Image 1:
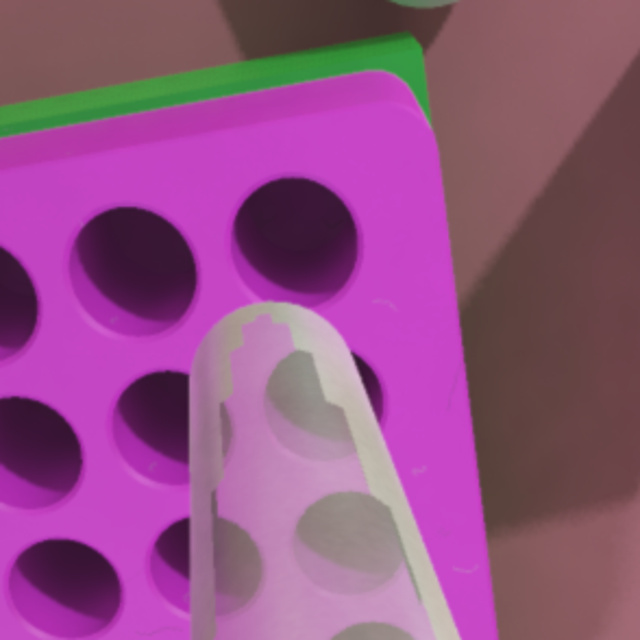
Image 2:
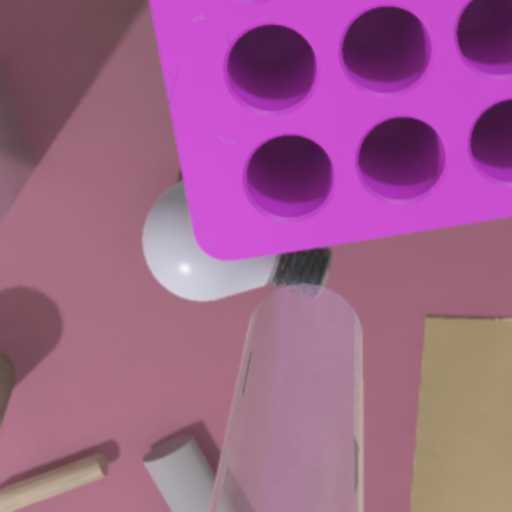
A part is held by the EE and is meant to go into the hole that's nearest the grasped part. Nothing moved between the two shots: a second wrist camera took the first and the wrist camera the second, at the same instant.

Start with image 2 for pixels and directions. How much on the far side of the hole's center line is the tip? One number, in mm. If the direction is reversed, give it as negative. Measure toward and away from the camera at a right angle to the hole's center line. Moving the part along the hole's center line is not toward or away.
-0.4
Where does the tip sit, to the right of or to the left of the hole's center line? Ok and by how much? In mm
Right, 0.8 mm
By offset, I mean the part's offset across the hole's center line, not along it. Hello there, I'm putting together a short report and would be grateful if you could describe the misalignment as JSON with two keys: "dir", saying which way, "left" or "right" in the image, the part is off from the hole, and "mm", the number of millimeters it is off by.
{"dir": "right", "mm": 0.8}
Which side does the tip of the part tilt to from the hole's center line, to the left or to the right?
Right
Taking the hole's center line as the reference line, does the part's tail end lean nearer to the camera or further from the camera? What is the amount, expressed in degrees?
0 deg
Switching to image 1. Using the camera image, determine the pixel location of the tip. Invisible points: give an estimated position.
[273, 383]
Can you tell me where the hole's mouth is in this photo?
[294, 246]
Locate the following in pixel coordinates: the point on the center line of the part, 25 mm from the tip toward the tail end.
[288, 466]
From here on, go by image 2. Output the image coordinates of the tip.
[305, 333]
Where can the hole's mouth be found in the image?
[290, 177]
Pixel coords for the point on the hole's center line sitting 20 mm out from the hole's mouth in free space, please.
[292, 213]
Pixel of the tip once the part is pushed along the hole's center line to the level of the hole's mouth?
[293, 176]
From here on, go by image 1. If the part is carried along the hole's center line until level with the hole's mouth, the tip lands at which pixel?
[289, 249]
